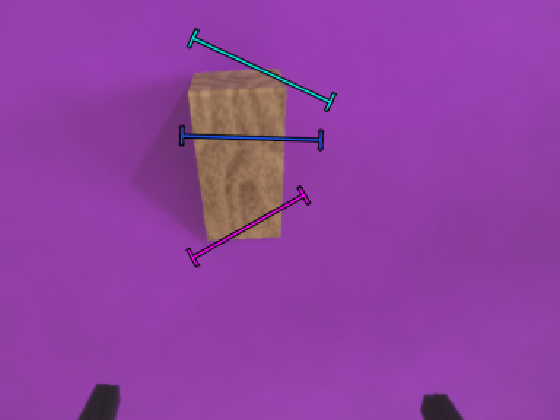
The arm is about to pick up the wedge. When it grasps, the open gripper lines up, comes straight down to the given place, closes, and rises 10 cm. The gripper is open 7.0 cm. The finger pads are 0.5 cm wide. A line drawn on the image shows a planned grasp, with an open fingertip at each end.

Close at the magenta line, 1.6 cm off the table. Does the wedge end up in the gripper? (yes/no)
no
